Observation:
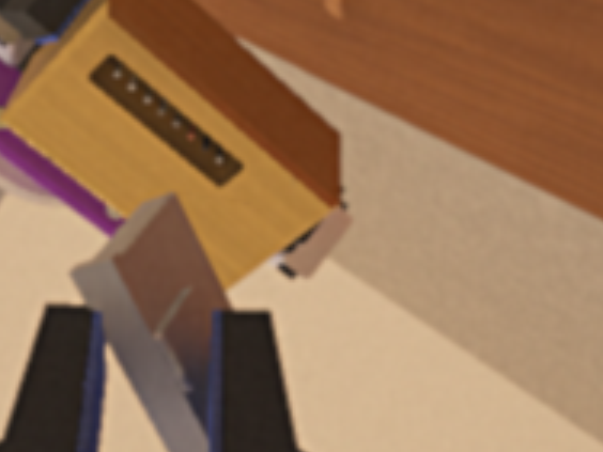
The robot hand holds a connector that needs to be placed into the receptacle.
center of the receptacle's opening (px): x=167, y=123
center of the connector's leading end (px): x=202, y=285
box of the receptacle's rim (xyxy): [85, 51, 246, 189]
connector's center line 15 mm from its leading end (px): x=163, y=345
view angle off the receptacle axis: 31 deg
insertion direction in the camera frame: [0.13, -0.63, 0.77]
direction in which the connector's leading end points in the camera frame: [0.33, -0.47, 0.82]
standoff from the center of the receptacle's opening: 30 mm
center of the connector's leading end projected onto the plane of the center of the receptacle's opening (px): x=224, y=162
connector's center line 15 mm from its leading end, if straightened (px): x=188, y=363

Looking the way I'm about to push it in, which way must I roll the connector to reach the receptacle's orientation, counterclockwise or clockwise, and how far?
Counterclockwise, 19°.

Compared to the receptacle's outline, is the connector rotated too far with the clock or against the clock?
with

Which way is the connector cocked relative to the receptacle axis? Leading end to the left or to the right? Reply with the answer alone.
right

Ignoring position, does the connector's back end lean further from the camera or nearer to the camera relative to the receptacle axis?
nearer

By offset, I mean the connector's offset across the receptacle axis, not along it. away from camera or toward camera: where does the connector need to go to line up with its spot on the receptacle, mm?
toward camera, 5 mm

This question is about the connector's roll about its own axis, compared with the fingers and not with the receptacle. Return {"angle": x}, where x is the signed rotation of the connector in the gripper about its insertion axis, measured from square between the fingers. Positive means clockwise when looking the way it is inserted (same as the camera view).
{"angle": -29}
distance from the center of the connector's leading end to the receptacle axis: 11 mm
